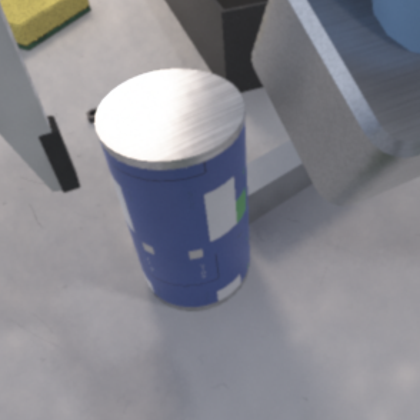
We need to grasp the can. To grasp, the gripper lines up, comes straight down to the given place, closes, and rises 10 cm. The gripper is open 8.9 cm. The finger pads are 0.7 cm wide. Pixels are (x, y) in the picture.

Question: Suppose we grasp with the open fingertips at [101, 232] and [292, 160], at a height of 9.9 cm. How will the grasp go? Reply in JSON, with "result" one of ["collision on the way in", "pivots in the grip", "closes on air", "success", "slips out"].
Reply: {"result": "slips out"}
